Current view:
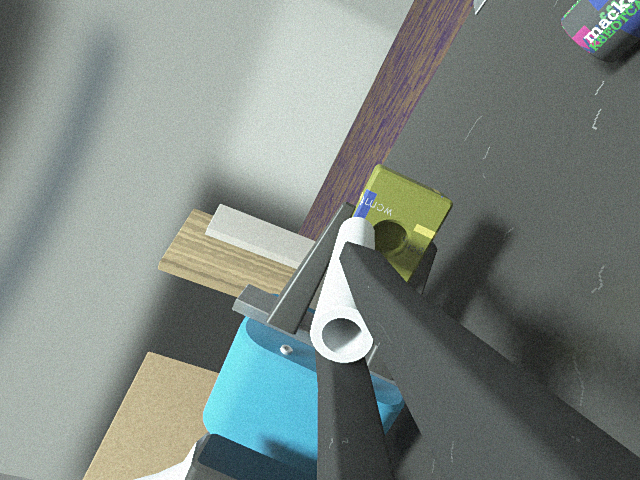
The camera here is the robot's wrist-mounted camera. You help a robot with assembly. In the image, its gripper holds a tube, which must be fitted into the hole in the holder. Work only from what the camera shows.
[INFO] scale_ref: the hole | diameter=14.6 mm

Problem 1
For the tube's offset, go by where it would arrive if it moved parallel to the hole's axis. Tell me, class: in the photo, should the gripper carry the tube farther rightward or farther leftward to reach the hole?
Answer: It should carry it farther rightward.
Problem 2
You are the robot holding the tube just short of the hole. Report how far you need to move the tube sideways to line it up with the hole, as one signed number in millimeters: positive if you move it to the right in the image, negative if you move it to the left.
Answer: +12.2 mm
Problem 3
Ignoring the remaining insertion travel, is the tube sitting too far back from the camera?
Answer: No.
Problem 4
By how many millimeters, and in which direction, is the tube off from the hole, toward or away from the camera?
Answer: 5.4 mm toward the camera
